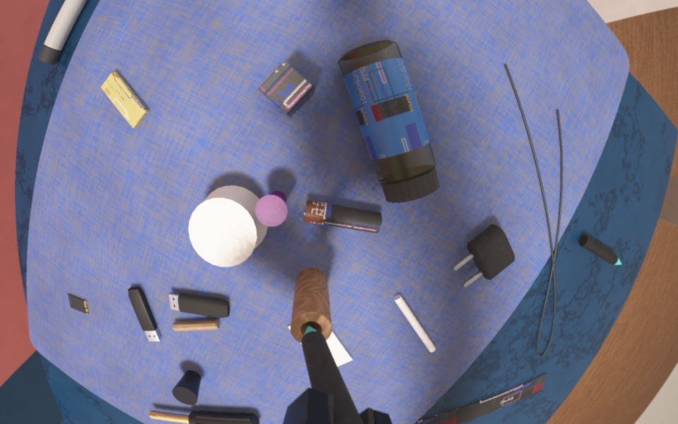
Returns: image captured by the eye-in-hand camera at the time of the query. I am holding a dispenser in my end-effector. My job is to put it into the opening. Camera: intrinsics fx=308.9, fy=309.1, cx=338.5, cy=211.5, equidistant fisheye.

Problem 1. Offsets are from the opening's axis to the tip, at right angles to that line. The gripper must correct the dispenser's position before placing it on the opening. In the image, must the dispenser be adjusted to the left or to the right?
To the right
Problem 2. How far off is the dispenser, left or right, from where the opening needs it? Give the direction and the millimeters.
1.2 mm left
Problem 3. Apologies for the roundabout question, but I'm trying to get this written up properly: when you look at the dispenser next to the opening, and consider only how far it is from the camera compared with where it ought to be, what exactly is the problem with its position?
It's too close to the camera
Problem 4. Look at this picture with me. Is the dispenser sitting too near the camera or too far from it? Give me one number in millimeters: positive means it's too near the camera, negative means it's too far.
+2.3 mm
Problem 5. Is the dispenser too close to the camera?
Yes.
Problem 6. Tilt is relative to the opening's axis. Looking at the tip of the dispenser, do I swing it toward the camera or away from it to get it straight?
Toward
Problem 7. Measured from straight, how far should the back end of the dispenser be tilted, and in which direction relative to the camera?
15.7°, away from the camera
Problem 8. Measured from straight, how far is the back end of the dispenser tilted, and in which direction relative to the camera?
15.7°, toward the camera
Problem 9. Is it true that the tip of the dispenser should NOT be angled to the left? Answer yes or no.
yes
